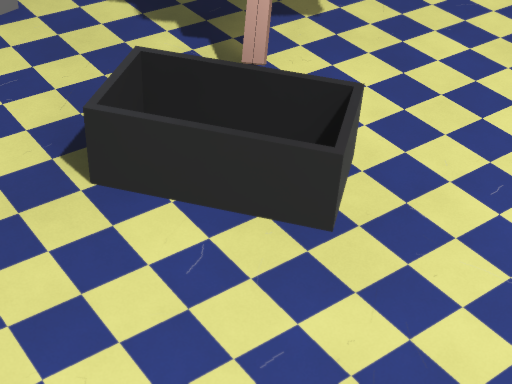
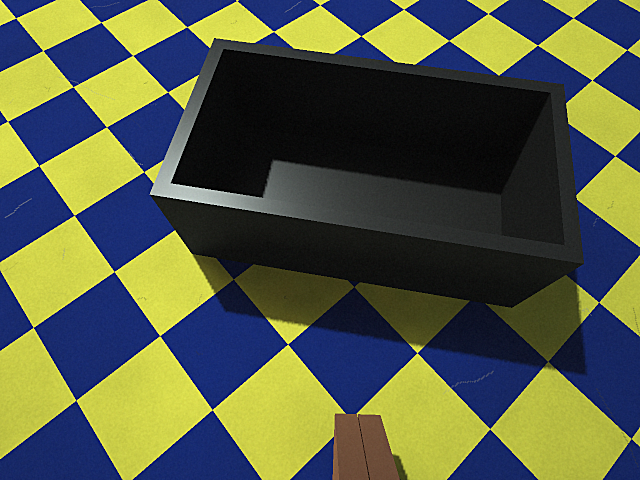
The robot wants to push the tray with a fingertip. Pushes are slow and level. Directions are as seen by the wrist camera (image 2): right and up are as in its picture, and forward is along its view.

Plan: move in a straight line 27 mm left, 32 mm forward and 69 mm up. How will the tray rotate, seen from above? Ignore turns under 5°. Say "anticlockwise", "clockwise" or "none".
clockwise

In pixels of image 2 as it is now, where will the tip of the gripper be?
[263, 190]

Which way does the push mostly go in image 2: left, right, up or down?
up
